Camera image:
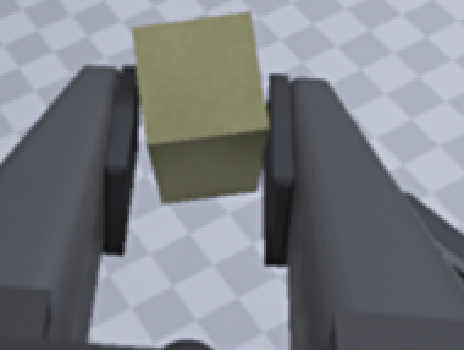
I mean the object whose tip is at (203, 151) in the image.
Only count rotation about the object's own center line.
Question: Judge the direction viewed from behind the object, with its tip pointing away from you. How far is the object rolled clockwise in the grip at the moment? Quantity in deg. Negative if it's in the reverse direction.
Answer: -11
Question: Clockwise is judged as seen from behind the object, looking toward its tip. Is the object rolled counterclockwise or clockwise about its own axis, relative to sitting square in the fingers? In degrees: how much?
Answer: Counterclockwise, 11 degrees
